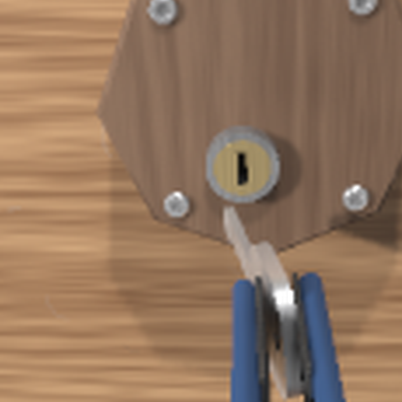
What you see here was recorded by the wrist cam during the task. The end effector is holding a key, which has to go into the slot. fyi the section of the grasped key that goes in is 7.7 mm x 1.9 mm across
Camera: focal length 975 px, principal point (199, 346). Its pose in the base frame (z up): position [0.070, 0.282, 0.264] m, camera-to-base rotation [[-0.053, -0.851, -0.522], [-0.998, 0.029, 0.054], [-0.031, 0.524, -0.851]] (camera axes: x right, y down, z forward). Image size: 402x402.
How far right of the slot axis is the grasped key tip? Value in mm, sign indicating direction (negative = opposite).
-3.4
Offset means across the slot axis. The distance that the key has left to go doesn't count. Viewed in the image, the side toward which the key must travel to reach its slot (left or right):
Right
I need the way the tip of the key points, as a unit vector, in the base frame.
[0.01, 0.20, -0.98]
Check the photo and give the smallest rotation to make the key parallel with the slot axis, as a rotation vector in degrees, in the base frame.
[-11, 1, 0]
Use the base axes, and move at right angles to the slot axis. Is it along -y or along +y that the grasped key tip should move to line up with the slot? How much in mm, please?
3.6 mm -y
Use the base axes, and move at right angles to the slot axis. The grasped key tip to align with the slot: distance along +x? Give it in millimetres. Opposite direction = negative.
5.7
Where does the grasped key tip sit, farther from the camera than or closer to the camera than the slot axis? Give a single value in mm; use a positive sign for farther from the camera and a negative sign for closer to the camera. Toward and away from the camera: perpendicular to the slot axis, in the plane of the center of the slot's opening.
5.8
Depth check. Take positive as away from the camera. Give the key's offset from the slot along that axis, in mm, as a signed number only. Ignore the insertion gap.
+5.8
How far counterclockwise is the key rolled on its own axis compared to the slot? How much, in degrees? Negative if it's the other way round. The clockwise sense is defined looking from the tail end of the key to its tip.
3.9
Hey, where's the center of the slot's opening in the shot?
(242, 168)
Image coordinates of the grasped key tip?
(227, 217)
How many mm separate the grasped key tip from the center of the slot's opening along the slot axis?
15.4 mm
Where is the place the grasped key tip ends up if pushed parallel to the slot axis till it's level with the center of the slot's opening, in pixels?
(228, 191)
